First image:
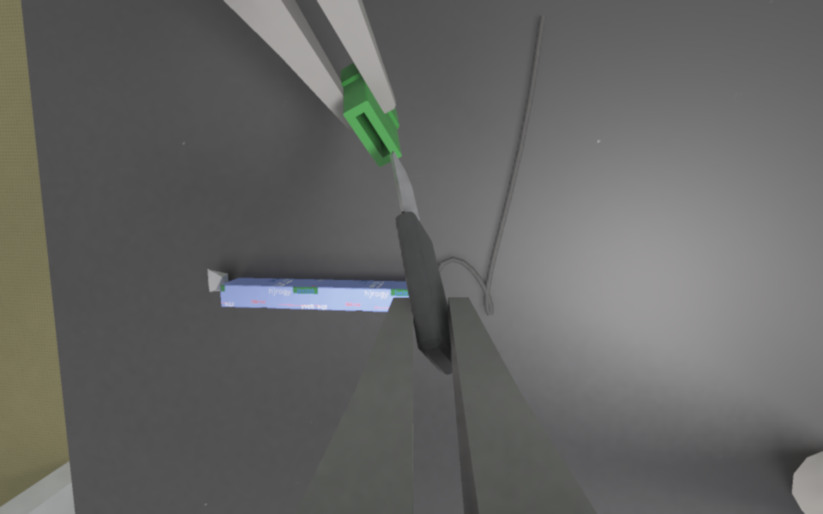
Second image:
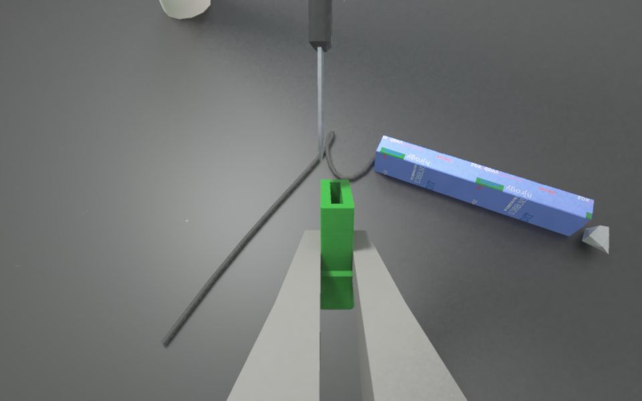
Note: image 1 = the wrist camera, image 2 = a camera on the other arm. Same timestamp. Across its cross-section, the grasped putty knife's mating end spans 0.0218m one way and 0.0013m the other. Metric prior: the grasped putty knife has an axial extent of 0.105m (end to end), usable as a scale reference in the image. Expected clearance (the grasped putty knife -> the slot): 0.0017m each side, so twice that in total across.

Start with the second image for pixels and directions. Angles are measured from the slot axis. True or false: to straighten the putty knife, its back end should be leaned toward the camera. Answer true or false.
true

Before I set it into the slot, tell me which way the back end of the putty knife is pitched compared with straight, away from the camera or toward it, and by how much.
Away from the camera by 4°

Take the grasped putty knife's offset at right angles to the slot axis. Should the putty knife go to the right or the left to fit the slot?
It should go to the right.

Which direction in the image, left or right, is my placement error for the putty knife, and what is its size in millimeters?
Left, 6.4 mm

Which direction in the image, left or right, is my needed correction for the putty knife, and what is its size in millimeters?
Right, 6.4 mm

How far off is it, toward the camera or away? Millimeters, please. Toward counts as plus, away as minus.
-12.1 mm

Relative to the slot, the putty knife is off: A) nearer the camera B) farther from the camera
B
